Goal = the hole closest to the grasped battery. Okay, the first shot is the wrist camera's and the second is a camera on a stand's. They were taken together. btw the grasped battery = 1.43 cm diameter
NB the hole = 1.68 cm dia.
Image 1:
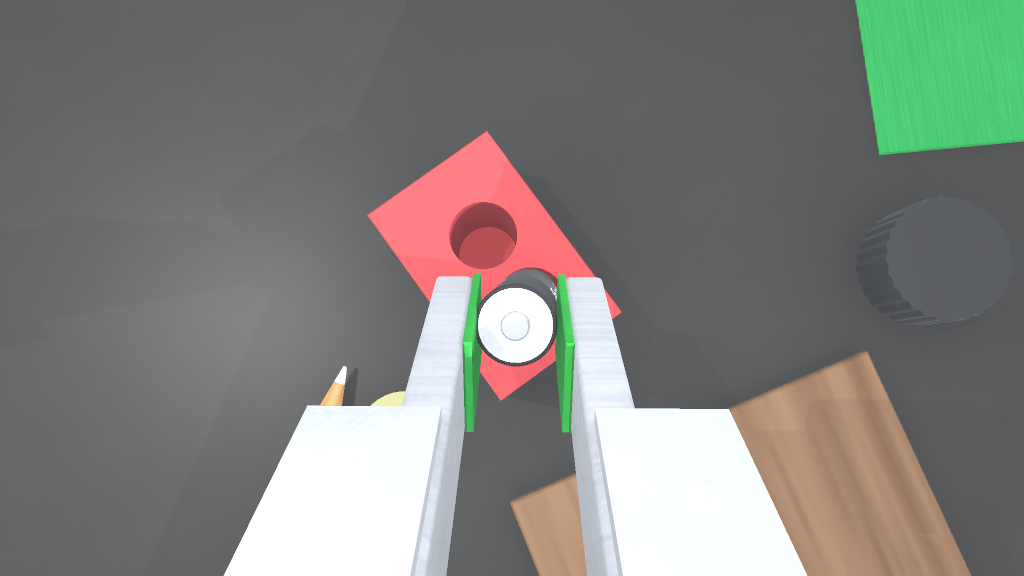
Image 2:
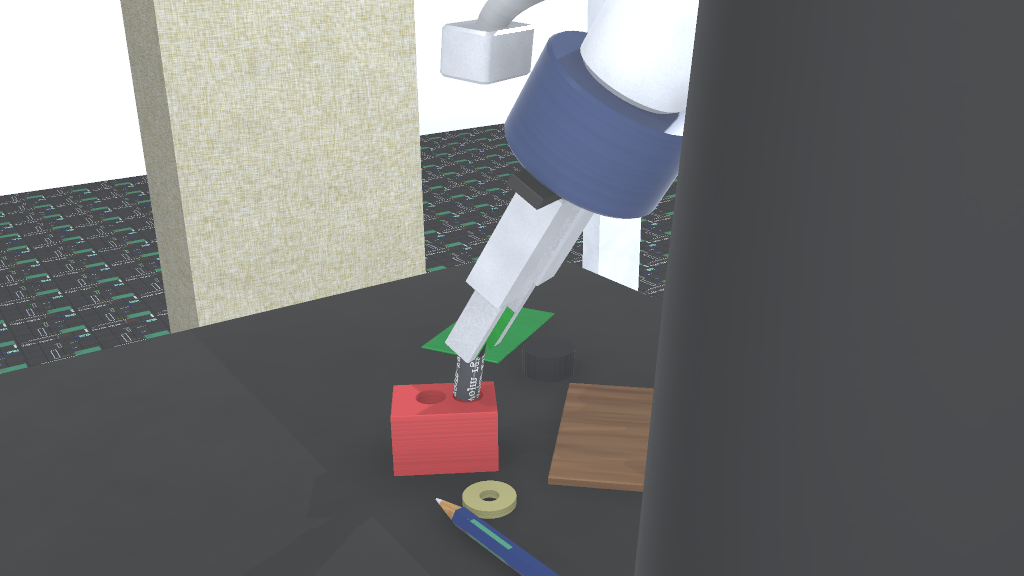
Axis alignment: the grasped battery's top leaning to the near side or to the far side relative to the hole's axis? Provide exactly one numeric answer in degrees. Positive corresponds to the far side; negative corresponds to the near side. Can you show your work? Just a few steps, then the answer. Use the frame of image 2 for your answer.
Leading end at (466, 393)
10 mm back along its center line: (468, 378)
If it were straight, that would be at (465, 376)
The difference has a component of 1.3 px to the near side
At about 0.83 px/mm, that's 1.3 / 0.83 = 1.6 mm
Its top leans asin(1.6 / 10) = 9° that way, so its leading end points to the far side
Answer: -9
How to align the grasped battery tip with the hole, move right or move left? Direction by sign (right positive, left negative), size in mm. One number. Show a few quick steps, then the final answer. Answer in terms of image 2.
Leading end at (466, 393), hole at (467, 395)
Gap along the axis ≈ 1.5 mm
Pushed straight in, it lands at (466, 395)
Its miss has a component of 1.5 px left
Scale that way ≈ 1.84 px/mm
Offset = 1.5 / 1.84 = 0.8 mm
Answer: +0.8
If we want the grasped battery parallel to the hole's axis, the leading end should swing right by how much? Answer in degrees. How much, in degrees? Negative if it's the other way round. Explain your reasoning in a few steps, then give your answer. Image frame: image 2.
Leading end at (466, 393)
10 mm back along its center line: (468, 378)
If it were straight, that would be at (465, 376)
The difference has a component of 2.3 px right
At about 1.86 px/mm, that's 2.3 / 1.86 = 1.2 mm
Its top leans asin(1.2 / 10) = 7° that way, so its leading end points left
Answer: +7
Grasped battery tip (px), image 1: (528, 298)
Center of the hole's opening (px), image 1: (531, 301)
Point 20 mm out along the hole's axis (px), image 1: (533, 291)
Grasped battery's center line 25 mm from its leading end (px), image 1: (523, 309)
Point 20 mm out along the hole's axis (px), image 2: (467, 362)
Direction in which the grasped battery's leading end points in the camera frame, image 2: [-0.13, 0.86, 0.49]
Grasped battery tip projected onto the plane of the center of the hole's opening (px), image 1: (528, 299)
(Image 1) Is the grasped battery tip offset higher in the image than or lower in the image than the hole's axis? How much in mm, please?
Higher, 0.5 mm
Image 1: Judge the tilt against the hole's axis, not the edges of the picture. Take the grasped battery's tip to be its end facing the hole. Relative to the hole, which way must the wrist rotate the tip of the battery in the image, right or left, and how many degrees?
Left, 3 degrees
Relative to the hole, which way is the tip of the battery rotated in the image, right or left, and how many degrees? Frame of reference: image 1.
Right, 3 degrees
